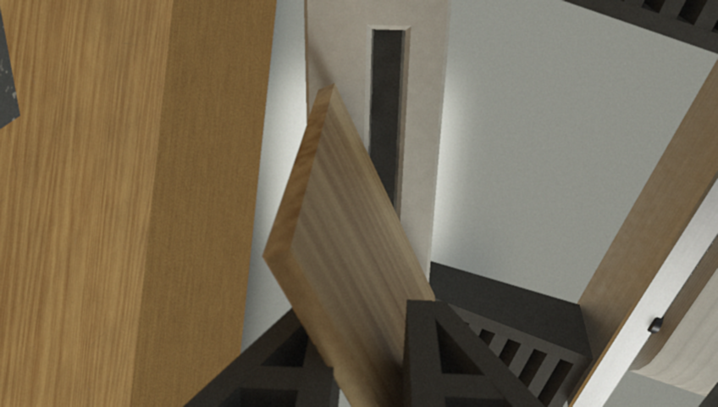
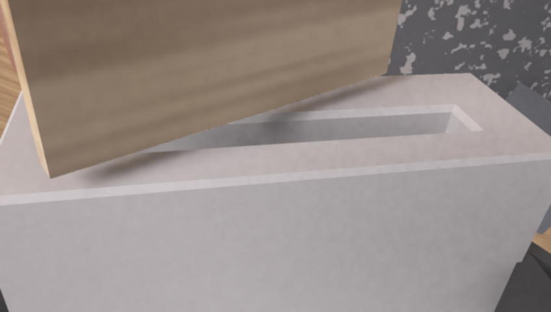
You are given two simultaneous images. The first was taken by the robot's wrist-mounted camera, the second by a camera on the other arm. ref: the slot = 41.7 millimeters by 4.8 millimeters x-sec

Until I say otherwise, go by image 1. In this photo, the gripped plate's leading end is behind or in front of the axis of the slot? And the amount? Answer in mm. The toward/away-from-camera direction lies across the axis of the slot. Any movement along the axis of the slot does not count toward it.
4.7 mm behind

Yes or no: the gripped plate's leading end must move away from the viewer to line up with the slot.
No

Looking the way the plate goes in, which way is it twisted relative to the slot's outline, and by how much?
Counterclockwise, 25°

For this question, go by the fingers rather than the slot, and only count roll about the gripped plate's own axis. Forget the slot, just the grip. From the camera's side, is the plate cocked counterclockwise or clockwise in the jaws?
counterclockwise

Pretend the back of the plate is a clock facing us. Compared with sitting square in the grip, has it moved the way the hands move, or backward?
It has moved backward, 25°.
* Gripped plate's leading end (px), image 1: [380, 200]
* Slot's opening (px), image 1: [383, 166]
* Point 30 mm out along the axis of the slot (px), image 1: [380, 275]
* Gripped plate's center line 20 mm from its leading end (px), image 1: [378, 271]
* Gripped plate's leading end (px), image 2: [247, 110]
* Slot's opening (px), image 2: [290, 126]
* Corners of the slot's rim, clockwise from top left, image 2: [84, 126], [453, 106], [475, 127], [79, 152]
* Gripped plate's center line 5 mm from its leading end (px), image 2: [249, 64]
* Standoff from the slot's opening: 2.2 mm
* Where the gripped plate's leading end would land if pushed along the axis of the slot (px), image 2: [247, 128]
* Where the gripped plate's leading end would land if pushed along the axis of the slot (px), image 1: [381, 193]

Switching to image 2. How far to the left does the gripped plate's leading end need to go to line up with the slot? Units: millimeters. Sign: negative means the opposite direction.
-4.6

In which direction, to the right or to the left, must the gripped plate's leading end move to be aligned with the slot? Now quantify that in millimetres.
4.6 mm right

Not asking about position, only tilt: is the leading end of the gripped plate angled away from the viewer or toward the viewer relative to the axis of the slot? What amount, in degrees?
0°

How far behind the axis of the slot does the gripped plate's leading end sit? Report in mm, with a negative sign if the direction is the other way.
-1.0

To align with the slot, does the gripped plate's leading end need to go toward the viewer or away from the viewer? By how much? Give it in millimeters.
1.0 mm away
